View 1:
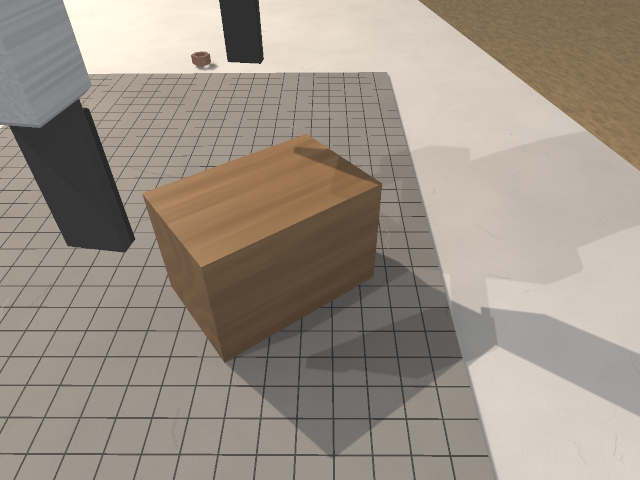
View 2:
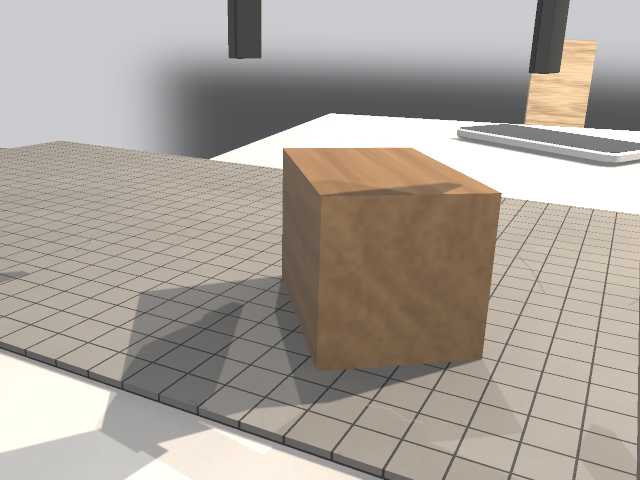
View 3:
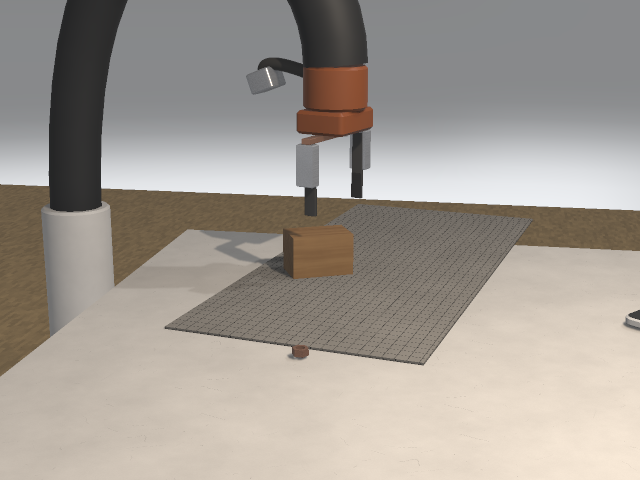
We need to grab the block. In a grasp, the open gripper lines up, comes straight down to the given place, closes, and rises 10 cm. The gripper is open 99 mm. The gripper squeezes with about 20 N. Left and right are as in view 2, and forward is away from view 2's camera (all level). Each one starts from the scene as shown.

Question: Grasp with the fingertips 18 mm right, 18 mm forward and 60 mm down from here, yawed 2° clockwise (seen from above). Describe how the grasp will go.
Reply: It slips out as the fingers close.

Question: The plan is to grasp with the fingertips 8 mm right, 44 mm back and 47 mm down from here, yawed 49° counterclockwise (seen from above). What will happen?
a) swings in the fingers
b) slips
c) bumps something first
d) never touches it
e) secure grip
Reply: e

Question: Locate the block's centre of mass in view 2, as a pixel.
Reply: [371, 242]

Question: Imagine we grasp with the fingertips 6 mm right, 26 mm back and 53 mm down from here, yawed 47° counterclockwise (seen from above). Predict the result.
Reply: It's held firmly, and lifts cleanly.

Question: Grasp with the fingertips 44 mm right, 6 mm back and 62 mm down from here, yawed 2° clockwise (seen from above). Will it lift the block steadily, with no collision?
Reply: No

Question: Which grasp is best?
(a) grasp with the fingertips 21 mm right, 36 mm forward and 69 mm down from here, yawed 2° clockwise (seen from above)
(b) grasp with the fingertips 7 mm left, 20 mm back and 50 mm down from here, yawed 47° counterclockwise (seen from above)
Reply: (b)

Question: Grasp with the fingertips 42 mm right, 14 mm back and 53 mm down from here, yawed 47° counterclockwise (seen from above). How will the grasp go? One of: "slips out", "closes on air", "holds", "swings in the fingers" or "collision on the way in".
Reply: collision on the way in
